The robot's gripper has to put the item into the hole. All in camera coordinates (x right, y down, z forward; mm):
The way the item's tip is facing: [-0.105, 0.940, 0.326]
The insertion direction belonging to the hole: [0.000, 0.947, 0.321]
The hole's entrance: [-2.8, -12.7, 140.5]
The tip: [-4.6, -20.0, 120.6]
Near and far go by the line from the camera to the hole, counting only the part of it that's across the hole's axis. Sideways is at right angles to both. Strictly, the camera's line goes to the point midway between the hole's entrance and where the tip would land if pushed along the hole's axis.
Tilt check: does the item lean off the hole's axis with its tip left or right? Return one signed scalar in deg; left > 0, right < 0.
6
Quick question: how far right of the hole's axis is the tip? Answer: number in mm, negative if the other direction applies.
-2.4
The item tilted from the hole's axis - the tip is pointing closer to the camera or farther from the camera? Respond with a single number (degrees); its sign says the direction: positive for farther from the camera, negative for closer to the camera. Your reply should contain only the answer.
1
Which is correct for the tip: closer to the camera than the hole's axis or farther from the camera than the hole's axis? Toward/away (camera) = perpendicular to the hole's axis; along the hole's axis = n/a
Closer
